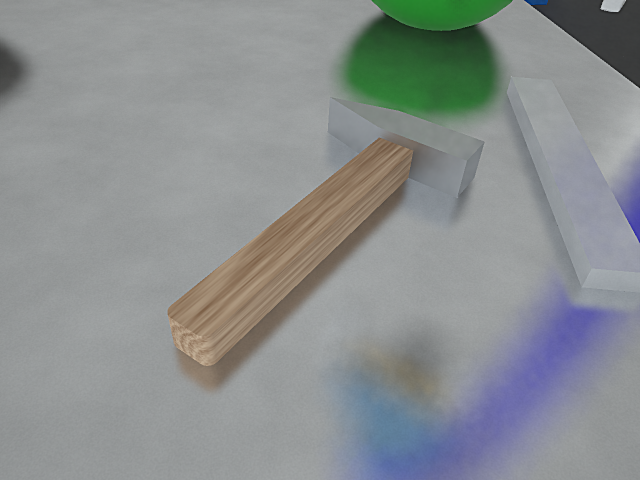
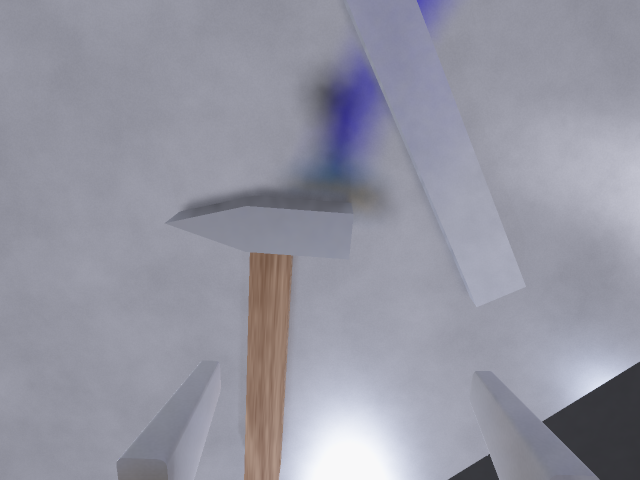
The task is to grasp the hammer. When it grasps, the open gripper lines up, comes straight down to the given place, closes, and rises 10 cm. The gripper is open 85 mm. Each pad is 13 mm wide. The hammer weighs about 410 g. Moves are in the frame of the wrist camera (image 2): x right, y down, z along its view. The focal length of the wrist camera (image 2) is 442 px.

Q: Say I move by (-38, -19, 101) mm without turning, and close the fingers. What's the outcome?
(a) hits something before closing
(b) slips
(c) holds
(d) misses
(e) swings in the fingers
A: c
